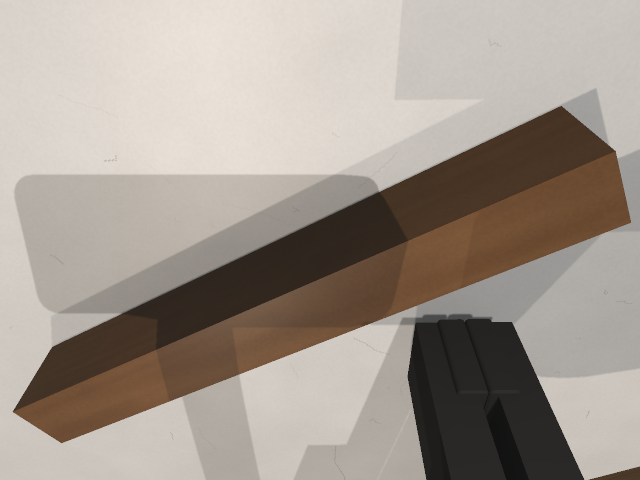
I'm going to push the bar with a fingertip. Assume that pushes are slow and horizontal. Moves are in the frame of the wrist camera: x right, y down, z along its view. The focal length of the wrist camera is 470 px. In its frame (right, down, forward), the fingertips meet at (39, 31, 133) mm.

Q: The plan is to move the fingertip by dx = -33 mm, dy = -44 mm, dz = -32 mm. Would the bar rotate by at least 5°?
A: Yes
